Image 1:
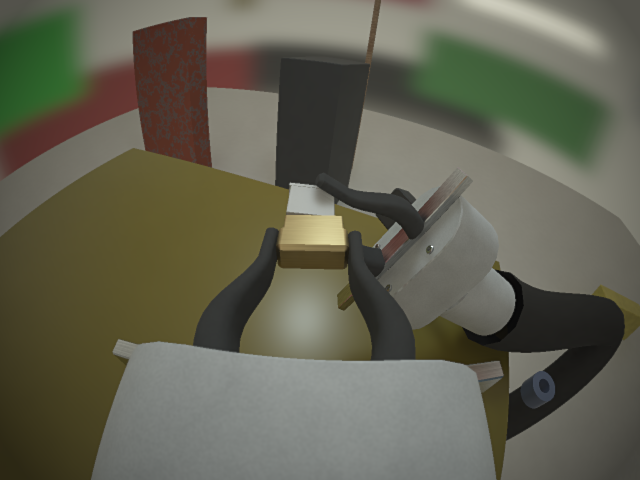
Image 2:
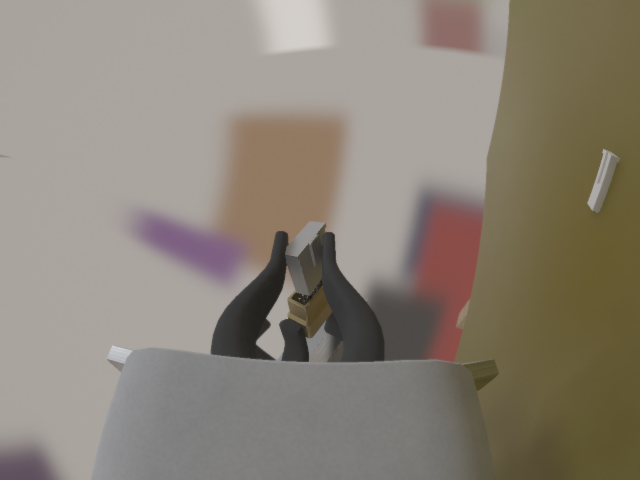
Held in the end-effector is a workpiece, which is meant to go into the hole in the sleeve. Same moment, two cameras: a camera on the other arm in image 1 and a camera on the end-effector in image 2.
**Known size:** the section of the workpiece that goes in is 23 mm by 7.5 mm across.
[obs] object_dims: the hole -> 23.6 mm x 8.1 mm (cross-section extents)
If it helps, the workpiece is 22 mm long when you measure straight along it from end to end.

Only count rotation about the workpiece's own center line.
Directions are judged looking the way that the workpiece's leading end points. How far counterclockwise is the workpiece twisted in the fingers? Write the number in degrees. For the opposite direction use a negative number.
-26.7
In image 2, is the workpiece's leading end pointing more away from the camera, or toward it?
Away
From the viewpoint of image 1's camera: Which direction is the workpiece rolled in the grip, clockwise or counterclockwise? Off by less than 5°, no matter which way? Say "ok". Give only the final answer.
Counterclockwise
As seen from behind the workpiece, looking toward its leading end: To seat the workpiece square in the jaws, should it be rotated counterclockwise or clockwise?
Counterclockwise
